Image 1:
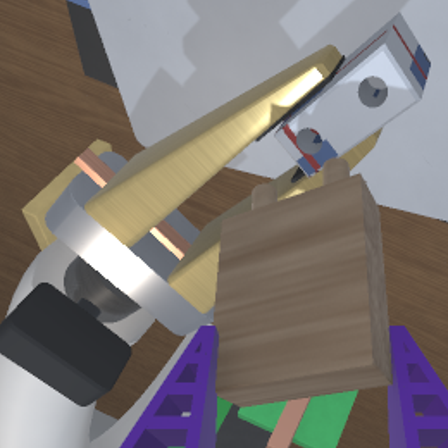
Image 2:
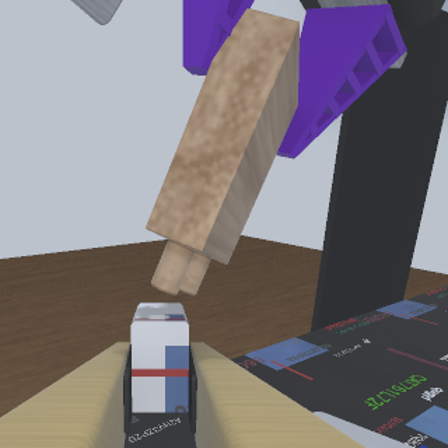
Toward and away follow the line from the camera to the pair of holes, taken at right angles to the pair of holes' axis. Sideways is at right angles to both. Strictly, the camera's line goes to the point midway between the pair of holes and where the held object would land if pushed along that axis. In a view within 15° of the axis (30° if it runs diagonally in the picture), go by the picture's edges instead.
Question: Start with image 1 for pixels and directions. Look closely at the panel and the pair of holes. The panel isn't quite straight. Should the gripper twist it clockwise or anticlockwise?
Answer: anticlockwise

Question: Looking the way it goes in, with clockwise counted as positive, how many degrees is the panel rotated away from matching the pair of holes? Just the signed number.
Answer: +18.3

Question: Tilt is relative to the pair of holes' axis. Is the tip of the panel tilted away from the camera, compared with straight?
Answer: No

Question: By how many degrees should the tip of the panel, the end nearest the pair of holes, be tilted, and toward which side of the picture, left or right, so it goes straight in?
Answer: 20.7° to the right

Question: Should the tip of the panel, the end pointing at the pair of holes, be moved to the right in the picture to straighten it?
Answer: Yes

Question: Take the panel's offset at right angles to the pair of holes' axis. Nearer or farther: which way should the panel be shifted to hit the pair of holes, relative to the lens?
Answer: Nearer

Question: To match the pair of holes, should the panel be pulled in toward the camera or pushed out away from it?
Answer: Pulled in

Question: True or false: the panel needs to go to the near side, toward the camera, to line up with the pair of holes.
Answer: True

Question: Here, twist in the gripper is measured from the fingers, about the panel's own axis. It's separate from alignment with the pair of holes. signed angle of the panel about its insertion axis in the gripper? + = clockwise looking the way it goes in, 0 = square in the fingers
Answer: -26.3°

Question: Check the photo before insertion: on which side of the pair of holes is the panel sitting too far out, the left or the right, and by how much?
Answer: The left, 2.2 mm

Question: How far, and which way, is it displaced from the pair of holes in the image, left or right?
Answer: 2.2 mm left
